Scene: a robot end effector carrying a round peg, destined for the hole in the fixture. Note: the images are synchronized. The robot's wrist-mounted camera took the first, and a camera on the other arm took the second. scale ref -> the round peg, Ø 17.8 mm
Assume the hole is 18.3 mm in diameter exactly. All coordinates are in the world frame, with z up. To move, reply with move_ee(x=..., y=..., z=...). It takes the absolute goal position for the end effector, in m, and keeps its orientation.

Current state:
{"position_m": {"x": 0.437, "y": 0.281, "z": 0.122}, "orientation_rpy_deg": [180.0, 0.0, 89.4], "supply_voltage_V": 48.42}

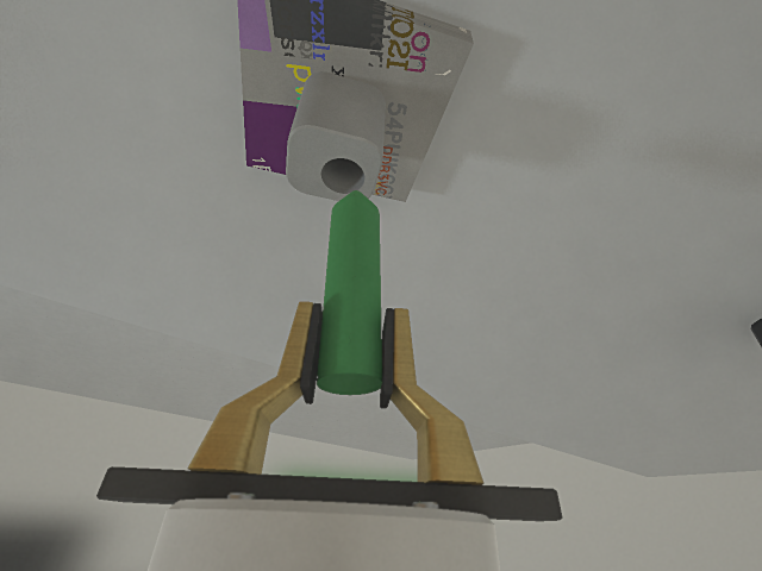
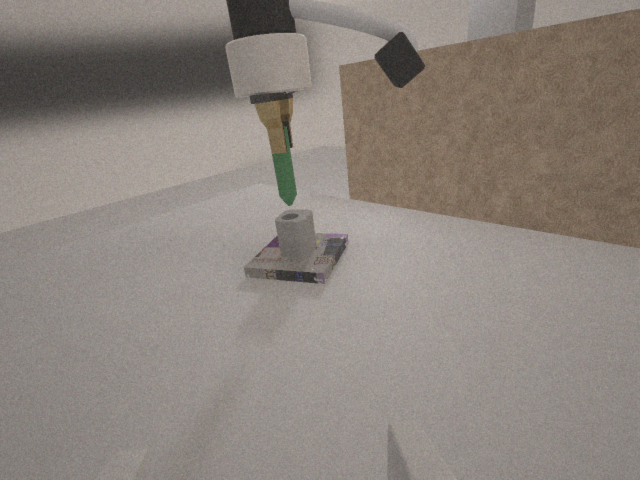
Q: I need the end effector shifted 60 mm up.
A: move_ee(x=0.437, y=0.281, z=0.182)
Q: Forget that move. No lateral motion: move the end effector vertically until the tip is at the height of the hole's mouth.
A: move_ee(x=0.437, y=0.281, z=0.107)
